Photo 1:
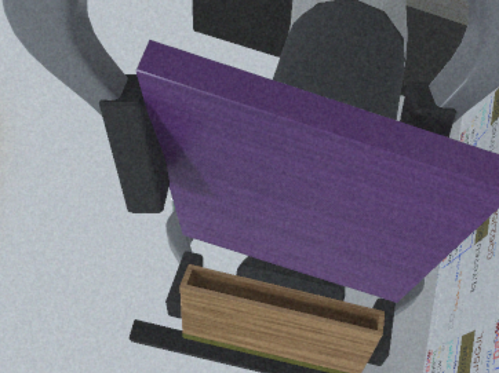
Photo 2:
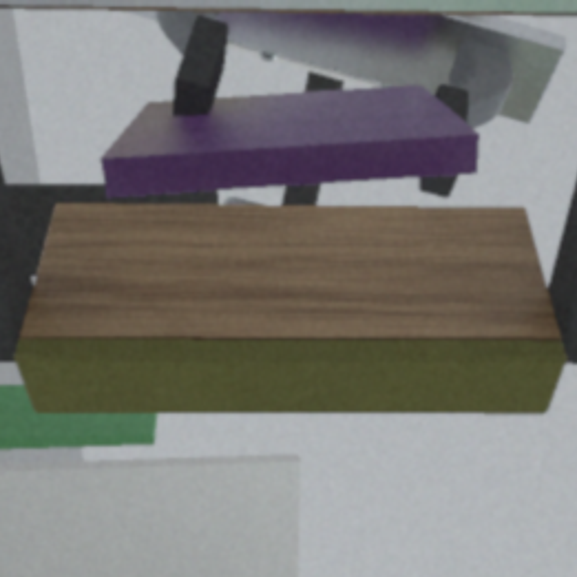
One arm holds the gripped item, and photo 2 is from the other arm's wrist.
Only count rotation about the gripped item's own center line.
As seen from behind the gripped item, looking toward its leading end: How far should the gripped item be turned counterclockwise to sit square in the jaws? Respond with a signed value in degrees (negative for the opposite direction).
17

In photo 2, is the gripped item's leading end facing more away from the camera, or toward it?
Toward

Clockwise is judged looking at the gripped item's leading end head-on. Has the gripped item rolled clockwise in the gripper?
No

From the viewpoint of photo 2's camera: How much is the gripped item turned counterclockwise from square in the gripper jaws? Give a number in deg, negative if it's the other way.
17
